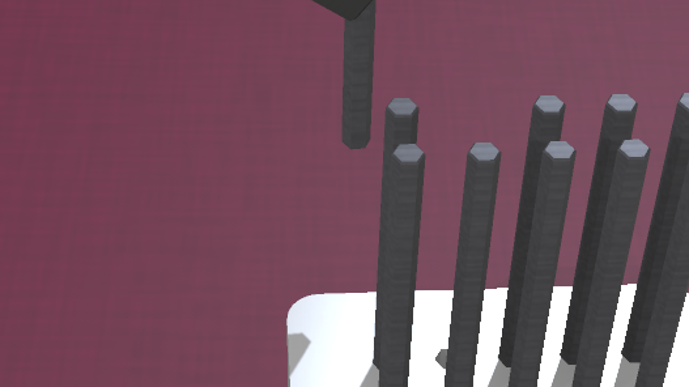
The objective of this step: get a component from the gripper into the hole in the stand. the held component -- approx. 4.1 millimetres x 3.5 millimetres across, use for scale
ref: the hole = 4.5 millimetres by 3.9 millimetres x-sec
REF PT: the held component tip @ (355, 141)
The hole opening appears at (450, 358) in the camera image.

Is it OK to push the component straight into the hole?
Not yet. Roll the component 4 deg clockwise, as seen from its top. Shift the component 15 mm right and 19 mm towards the camera. Then slide it straight in.
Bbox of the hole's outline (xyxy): [435, 348, 465, 369]
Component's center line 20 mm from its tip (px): (359, 26)
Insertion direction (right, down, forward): [-0.06, 0.67, 0.74]
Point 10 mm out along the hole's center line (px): (455, 311)
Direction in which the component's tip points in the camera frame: [-0.06, 0.67, 0.74]
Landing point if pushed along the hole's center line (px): (352, 255)
